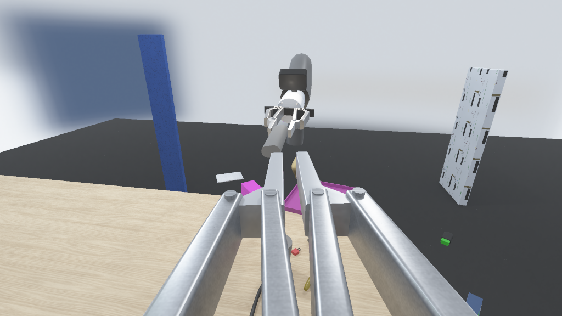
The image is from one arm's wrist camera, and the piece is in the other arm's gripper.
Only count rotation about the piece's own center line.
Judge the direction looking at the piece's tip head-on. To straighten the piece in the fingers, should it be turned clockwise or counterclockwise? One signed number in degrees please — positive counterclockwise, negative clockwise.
-11

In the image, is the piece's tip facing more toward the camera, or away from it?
Toward

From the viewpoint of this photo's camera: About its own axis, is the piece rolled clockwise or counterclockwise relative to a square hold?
Counterclockwise

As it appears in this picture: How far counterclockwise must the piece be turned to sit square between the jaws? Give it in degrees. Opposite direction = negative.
-11
